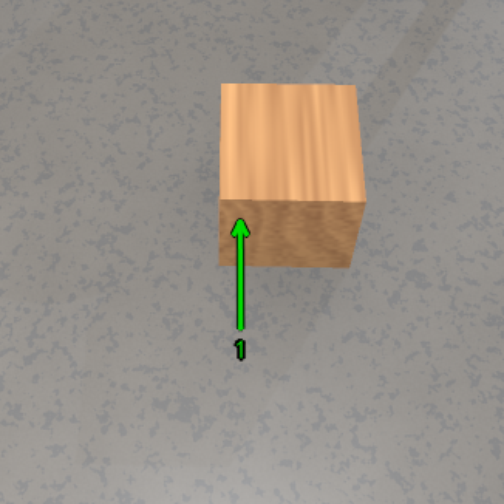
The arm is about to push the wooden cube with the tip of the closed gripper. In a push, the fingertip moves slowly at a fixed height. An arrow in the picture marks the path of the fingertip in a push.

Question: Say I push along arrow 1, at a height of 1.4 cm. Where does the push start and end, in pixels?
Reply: From (240, 328) to (240, 221)

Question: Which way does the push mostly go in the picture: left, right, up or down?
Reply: up

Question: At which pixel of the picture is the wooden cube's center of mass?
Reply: (286, 176)

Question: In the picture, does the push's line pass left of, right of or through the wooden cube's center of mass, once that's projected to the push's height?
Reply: Left of it

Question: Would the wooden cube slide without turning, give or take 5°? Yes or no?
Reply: No
